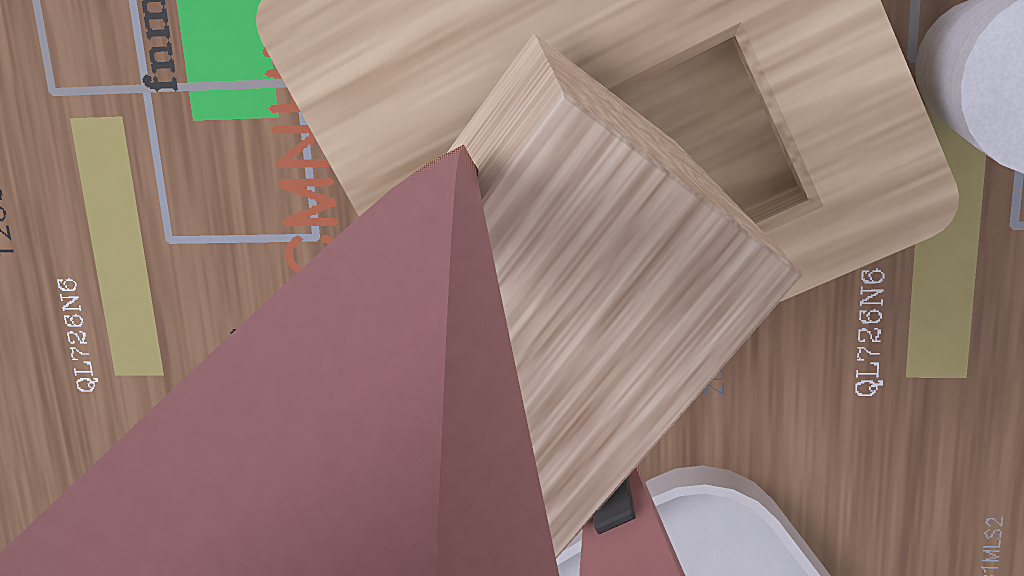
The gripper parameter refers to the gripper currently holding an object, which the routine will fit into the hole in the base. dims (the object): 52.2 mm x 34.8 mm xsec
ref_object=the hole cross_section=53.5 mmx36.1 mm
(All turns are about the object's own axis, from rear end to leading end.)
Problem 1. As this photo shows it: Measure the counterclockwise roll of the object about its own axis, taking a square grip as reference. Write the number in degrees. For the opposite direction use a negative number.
26
